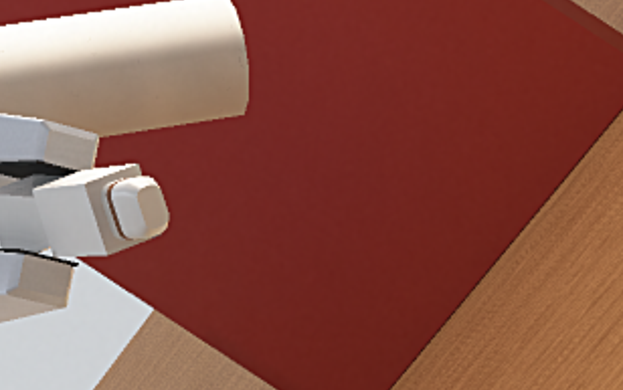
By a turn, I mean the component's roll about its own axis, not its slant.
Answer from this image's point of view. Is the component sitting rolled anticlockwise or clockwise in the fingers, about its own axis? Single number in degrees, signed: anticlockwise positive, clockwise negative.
+31

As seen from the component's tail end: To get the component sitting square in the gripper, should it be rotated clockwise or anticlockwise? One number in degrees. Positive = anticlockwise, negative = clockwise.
+31

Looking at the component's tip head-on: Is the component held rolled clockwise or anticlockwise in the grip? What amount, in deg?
31° anticlockwise

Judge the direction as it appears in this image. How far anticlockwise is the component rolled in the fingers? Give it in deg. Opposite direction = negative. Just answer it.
+31
